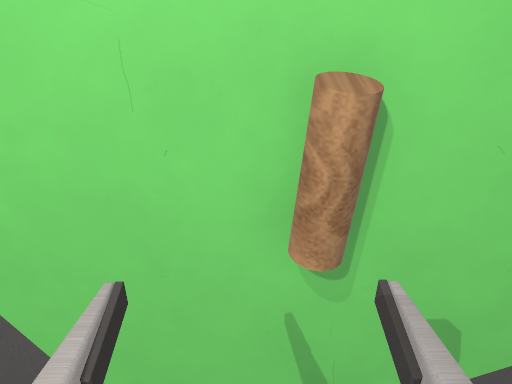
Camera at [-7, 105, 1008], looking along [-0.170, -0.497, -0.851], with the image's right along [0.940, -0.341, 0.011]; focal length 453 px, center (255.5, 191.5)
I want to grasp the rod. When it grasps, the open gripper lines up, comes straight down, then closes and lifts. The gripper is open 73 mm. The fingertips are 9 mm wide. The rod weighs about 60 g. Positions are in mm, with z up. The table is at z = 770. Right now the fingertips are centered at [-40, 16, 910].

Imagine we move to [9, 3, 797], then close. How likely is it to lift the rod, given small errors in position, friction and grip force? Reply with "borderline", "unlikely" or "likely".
unlikely

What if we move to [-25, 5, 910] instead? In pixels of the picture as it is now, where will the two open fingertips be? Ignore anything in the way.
[186, 304] and [429, 303]

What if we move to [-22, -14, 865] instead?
[227, 252] and [408, 251]

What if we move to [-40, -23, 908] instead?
[183, 368] and [398, 366]

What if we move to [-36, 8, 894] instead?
[160, 272] and [381, 270]

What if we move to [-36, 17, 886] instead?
[150, 237] and [368, 236]
